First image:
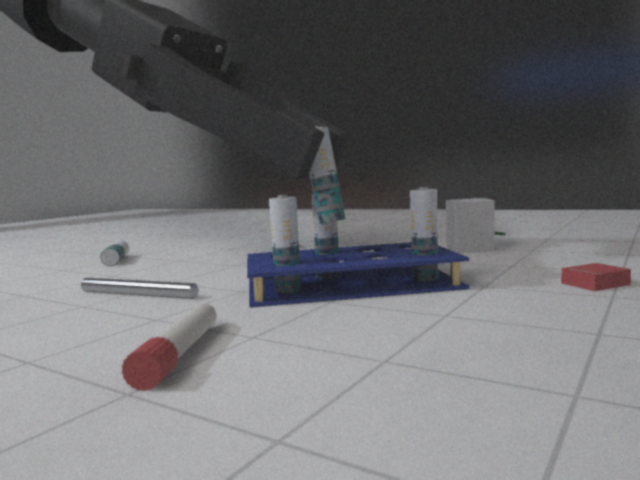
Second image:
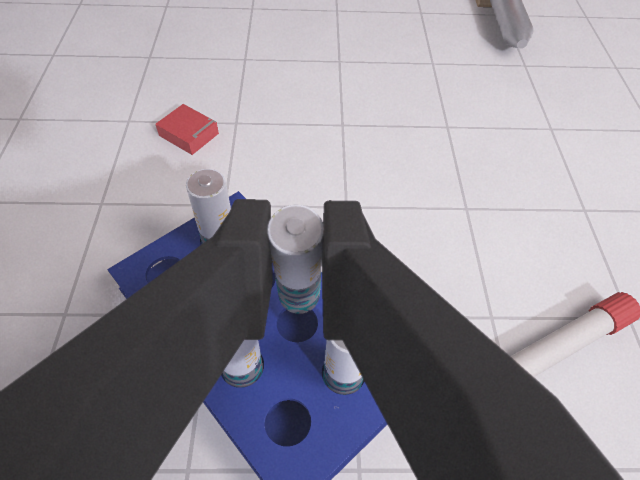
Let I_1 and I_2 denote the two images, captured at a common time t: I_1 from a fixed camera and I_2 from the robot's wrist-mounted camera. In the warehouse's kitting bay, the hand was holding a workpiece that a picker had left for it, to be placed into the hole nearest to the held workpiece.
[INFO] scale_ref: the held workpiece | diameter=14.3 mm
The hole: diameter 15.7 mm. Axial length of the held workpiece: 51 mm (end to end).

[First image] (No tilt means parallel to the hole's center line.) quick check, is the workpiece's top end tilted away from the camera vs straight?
yes
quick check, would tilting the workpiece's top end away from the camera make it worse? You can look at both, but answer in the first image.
yes
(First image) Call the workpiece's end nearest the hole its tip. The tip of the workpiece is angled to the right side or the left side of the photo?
It is angled to the right side.
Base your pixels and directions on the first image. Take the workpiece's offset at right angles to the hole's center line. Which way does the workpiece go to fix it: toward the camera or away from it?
Away from the camera, 1.2 mm.
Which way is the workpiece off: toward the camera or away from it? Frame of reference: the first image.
Toward the camera, 1.2 mm.
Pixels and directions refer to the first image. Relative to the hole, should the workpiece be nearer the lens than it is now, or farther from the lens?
Farther
